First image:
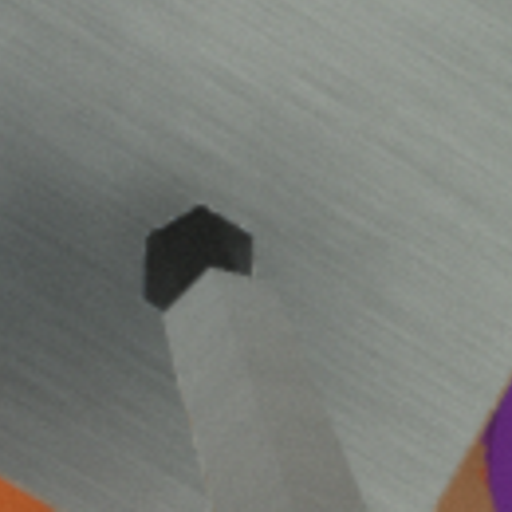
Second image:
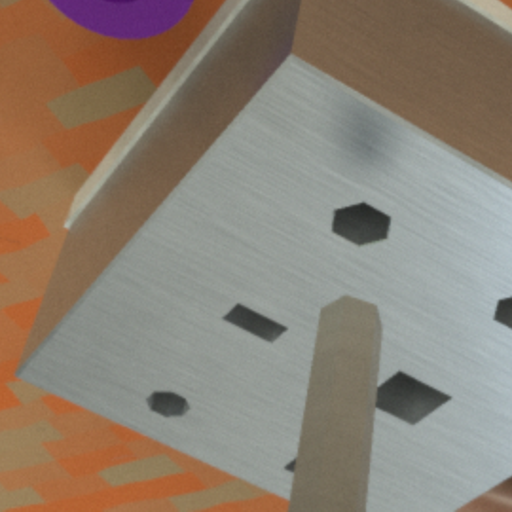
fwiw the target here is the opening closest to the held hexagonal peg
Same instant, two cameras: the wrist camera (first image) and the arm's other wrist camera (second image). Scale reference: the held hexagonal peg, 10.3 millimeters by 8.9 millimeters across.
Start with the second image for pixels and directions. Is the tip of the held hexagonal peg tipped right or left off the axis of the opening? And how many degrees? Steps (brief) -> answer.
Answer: Tip at (351, 318)
30 mm back along its center line: (330, 482)
If it were straight, that would be at (335, 498)
The difference has a component of 5.7 px left
At about 7.48 px/mm, that's 5.7 / 7.48 = 0.8 mm
Its back end leans asin(0.8 / 30) = 2° that way, so its tip points right
Answer: Right, 2°
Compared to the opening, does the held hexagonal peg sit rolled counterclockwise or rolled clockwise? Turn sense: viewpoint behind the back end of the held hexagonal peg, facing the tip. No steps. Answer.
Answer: Counterclockwise
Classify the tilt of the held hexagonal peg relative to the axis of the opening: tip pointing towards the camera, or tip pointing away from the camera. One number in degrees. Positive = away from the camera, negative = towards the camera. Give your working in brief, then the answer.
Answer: If it were straight, the held hexagonal peg would be seen about 52° from end-on
It's seen about 45° from end-on
Its back end leans 52 - 45 = 7° towards the camera, so its tip points away from the camera
Answer: +7
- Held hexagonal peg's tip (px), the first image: (225, 329)
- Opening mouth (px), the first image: (199, 268)
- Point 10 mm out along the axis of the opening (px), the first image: (211, 298)
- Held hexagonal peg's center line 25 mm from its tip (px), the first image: (275, 476)
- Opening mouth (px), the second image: (360, 225)
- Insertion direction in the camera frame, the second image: [0.11, -0.61, 0.78]
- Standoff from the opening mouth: 19.8 mm
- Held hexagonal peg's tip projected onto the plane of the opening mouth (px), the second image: (360, 225)
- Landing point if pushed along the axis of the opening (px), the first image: (199, 266)
